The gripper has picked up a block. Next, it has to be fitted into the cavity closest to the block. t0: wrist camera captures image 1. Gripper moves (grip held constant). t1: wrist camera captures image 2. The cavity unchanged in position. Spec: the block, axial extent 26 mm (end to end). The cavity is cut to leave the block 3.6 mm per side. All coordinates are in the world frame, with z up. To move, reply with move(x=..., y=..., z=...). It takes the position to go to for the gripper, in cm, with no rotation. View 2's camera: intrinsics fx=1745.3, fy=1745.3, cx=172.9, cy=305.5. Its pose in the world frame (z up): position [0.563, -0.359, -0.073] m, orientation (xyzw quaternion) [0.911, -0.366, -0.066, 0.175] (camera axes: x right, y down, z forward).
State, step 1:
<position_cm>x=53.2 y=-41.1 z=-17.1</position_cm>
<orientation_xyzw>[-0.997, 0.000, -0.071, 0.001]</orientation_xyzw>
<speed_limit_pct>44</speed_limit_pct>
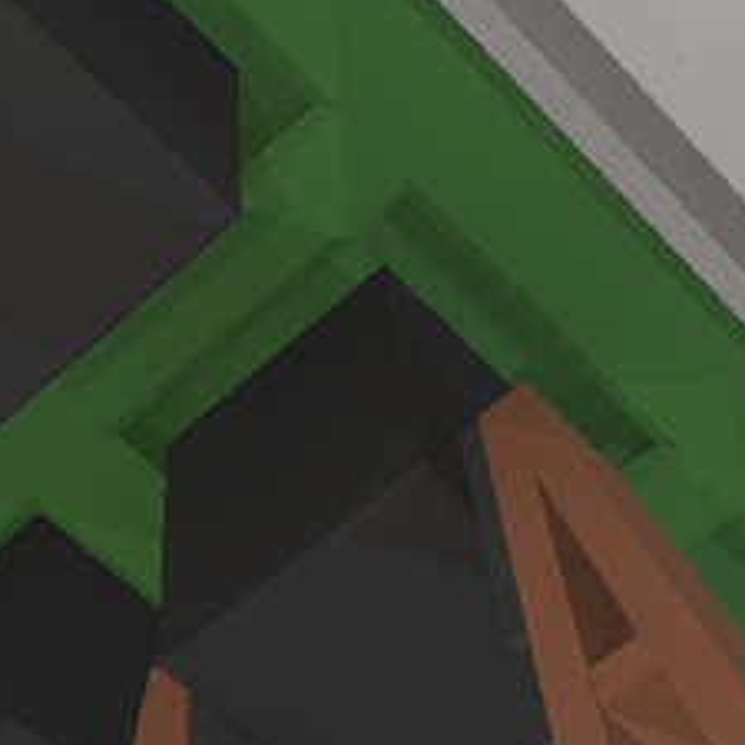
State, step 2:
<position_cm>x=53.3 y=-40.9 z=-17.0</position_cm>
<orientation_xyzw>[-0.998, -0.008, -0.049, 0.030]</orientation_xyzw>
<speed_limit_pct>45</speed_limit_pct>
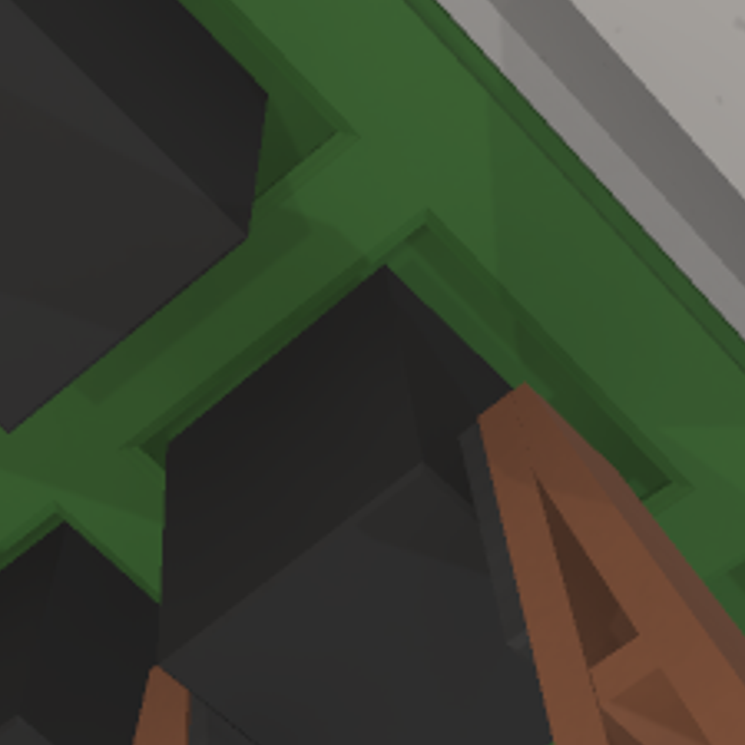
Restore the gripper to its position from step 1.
move(x=53.2, y=-41.1, z=-17.1)
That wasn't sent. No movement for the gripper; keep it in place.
move(x=53.3, y=-40.9, z=-17.0)
